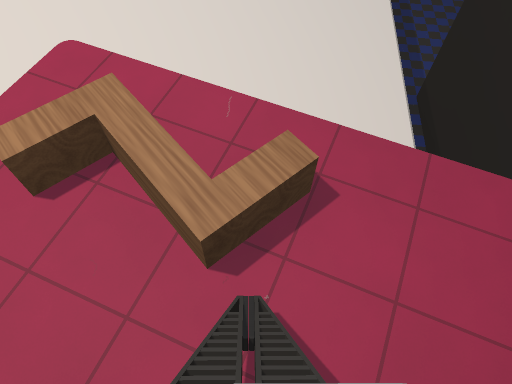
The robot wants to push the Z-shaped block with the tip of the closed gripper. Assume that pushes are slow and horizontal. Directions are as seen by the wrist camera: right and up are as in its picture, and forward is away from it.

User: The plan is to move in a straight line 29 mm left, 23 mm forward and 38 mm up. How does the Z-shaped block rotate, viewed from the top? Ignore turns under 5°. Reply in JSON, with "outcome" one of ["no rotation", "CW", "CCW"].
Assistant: {"outcome": "no rotation"}

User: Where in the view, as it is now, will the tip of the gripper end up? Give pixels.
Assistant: (192, 213)

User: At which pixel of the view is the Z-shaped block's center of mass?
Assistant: (156, 164)

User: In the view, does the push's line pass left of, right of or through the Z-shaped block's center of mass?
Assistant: Through it

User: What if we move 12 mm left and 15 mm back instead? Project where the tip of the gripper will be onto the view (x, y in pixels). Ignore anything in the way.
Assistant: (219, 312)

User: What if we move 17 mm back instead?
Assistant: (248, 314)

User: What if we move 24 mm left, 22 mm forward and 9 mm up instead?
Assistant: (201, 271)

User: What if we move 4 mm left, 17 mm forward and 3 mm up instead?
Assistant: (241, 284)
